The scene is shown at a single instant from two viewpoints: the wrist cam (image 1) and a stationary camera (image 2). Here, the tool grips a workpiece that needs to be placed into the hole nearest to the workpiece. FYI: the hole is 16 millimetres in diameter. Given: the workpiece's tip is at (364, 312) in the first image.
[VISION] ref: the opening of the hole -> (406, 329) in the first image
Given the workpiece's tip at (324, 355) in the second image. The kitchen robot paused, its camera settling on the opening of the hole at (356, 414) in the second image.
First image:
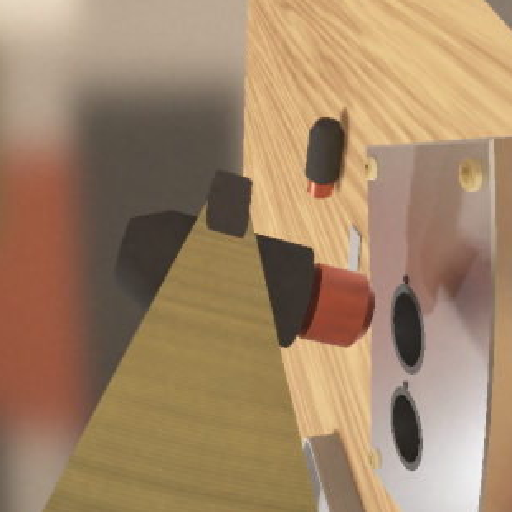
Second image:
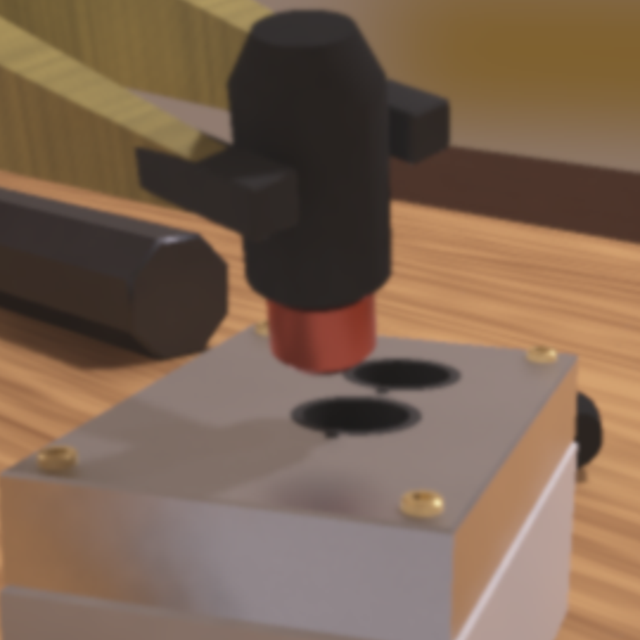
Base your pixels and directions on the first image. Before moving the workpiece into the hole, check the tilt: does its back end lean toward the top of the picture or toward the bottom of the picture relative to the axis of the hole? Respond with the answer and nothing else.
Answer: Up
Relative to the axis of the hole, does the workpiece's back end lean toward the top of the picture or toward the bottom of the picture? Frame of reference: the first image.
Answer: Up
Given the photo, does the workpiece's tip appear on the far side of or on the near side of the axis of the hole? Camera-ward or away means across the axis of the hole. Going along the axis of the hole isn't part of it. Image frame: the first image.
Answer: Near side
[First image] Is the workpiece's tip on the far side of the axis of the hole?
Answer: No
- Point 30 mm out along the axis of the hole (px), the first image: (264, 344)
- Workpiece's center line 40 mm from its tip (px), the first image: (166, 263)
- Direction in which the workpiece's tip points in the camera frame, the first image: [0.95, 0.27, 0.11]
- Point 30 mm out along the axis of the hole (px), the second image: (359, 213)
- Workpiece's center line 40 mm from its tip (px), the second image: (307, 92)
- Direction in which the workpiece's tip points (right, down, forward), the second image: [0.00, 0.83, 0.55]
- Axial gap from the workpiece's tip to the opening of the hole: 10 mm
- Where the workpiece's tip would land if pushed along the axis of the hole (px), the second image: (323, 423)
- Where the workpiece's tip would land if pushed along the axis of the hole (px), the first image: (412, 307)
